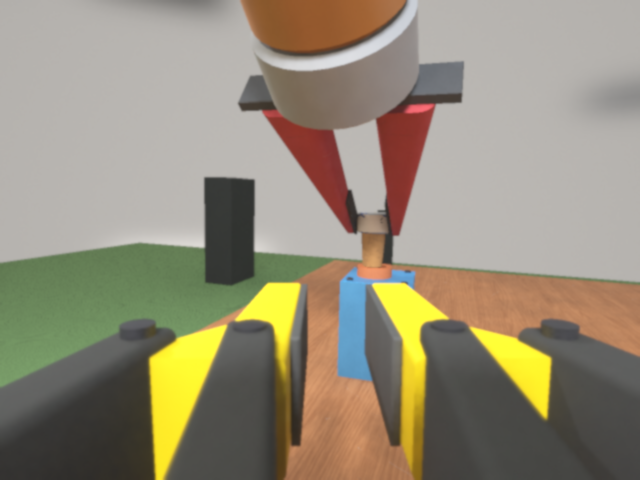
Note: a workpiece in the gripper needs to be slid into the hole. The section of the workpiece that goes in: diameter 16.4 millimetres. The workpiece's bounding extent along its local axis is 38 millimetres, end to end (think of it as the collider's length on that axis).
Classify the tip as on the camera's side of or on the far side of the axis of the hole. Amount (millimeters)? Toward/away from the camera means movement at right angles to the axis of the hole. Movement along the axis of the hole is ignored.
Unclear from this view: probably between 8 mm to the camera's side and 9 mm to the far side. A closer look or another angle would help.

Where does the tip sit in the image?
(372, 265)

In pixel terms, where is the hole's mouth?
(374, 266)

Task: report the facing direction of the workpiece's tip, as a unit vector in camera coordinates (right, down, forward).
[-0.02, 0.99, 0.12]

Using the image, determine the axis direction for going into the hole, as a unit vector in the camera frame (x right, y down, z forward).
[-0.02, 0.99, 0.12]
